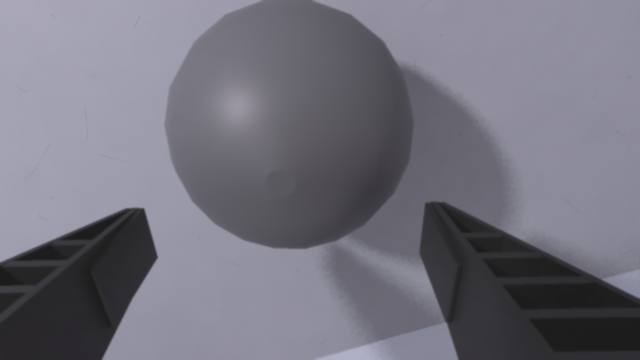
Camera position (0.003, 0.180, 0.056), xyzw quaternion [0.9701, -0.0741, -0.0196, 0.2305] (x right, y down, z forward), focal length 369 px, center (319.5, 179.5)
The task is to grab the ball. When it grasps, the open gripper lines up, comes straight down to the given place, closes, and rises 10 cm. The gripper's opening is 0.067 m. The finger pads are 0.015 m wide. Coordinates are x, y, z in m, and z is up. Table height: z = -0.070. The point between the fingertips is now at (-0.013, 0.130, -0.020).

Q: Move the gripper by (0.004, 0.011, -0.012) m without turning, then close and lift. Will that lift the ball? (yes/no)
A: yes
